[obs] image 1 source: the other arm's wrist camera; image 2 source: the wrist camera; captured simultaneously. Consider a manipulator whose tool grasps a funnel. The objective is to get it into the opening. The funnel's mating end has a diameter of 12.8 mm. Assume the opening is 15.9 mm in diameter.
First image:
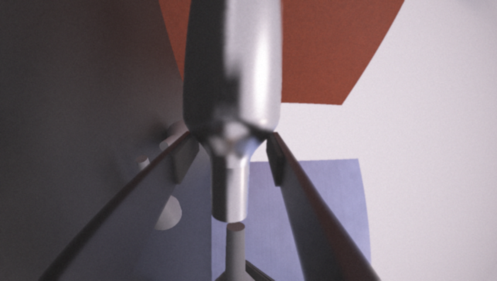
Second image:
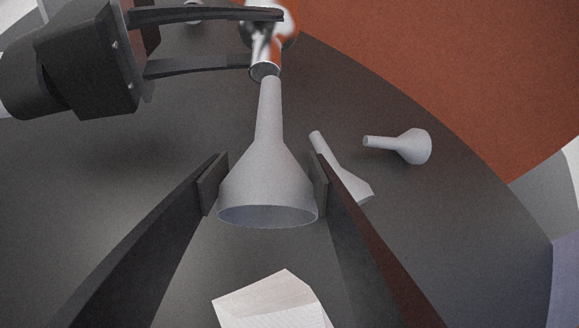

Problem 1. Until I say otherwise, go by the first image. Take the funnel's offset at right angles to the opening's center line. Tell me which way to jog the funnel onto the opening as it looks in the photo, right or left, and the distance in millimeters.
Left, 3.4 millimeters

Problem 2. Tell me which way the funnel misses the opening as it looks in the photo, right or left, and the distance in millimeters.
Right, 3.4 millimeters

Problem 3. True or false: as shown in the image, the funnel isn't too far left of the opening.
True

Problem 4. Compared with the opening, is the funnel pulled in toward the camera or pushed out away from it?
Pushed out

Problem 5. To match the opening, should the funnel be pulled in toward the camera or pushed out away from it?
Pulled in
